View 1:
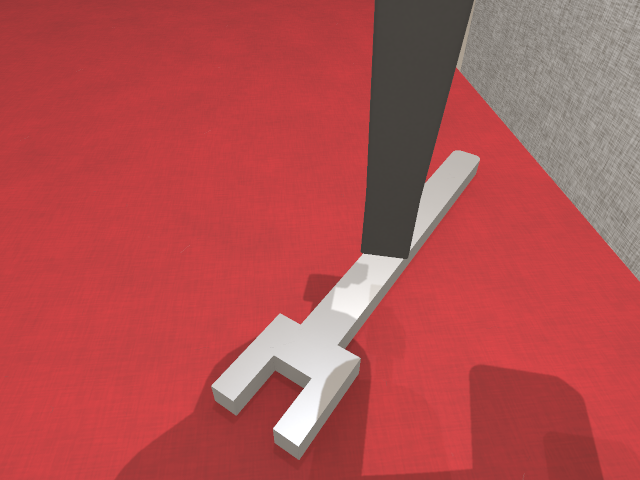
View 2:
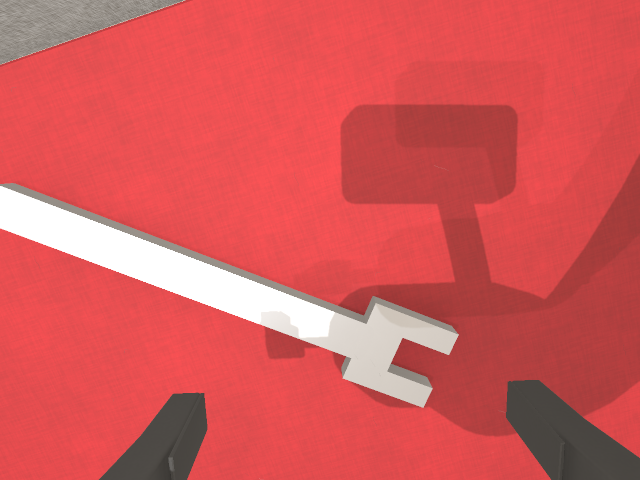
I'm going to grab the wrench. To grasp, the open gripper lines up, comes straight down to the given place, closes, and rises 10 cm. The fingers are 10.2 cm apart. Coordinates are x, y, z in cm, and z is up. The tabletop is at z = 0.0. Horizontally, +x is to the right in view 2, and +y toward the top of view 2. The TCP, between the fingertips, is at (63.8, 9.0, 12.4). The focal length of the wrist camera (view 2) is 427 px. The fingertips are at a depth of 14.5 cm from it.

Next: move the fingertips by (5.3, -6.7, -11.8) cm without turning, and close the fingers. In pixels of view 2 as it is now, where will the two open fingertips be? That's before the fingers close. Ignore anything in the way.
(341, 398) and (500, 392)

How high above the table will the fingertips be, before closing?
0.7 cm

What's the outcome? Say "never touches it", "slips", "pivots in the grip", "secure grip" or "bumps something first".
slips
